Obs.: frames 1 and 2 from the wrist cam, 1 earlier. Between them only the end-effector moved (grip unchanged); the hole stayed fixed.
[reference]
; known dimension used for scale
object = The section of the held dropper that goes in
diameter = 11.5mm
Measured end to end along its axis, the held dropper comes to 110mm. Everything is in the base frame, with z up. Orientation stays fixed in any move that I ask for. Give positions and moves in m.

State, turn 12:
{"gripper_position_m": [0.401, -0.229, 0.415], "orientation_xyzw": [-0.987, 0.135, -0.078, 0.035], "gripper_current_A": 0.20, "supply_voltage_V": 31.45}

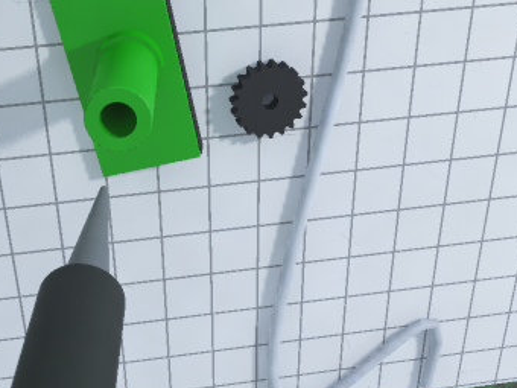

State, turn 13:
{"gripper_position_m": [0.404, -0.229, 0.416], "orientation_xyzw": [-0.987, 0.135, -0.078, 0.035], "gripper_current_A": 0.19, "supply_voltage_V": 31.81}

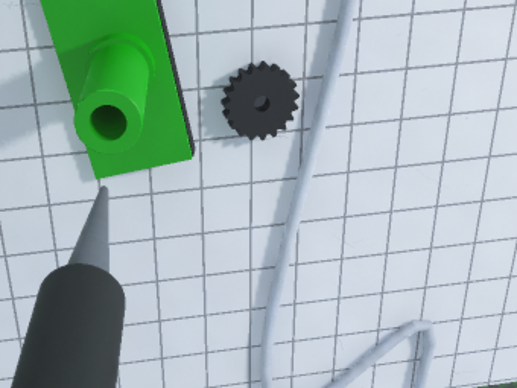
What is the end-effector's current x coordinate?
0.404
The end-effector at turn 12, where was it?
[0.401, -0.229, 0.415]
